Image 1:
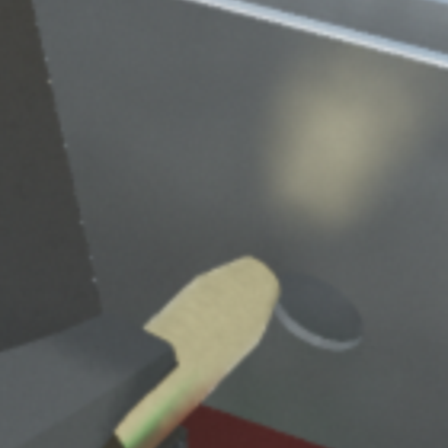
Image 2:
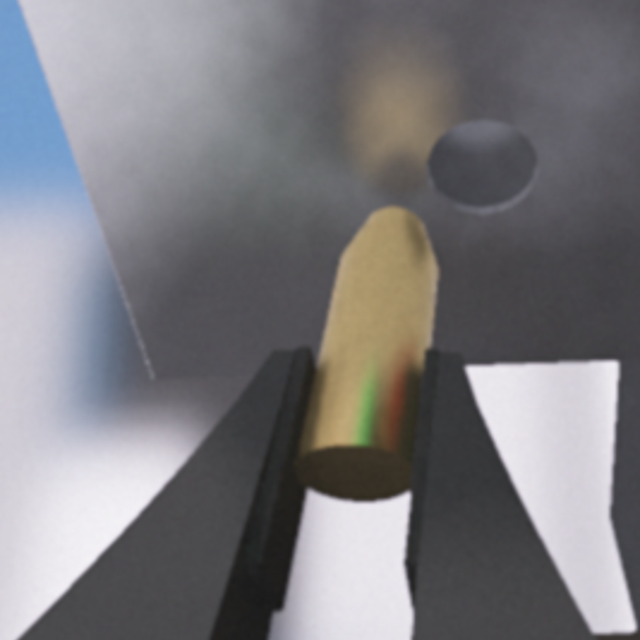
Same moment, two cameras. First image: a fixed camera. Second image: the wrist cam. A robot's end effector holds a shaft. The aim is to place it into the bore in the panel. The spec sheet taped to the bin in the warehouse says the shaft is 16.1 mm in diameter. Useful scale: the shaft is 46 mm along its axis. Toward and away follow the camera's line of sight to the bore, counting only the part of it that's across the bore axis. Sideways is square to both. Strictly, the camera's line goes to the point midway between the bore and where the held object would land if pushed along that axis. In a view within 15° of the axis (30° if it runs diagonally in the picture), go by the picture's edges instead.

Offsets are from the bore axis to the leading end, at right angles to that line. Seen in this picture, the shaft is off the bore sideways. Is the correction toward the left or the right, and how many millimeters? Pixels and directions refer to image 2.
Toward the right, 15.3 mm

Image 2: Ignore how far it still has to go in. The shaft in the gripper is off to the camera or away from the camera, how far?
Away from the camera, 7.0 mm.

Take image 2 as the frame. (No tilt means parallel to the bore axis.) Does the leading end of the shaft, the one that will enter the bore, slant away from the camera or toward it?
toward

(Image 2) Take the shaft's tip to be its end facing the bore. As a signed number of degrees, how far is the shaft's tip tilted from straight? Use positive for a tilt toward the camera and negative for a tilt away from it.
+9°

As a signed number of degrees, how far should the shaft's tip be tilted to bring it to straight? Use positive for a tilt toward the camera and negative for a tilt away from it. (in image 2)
-9°

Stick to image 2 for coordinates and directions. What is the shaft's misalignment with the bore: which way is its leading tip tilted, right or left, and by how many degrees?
Right, 3 degrees
